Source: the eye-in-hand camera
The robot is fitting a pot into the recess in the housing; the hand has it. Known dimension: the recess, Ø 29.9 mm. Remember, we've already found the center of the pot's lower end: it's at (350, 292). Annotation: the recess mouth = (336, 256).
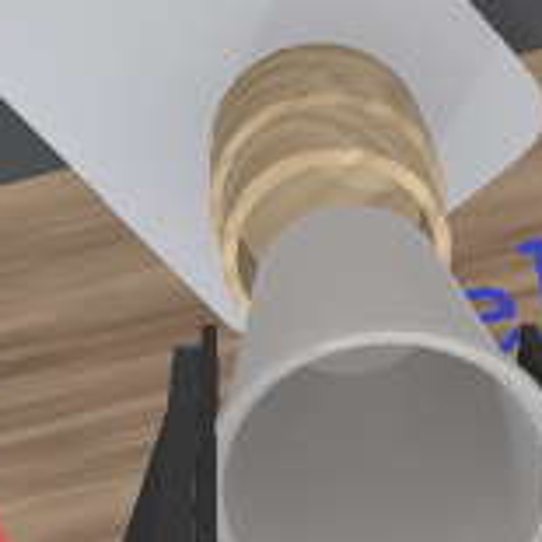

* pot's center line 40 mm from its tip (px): (383, 477)
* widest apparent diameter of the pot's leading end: 193 px
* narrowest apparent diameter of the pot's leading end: 172 px
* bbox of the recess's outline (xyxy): [236, 163, 436, 344]
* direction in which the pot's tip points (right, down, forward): [0.00, -0.30, 0.95]
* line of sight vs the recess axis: 26.7°
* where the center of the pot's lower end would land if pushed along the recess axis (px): (335, 209)
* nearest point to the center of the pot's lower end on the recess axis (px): (351, 344)
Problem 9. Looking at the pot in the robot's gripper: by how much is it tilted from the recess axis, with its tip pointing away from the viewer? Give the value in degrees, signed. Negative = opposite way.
0.0
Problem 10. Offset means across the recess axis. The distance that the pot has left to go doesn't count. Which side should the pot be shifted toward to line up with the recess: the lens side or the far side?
the far side
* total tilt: 0.0°
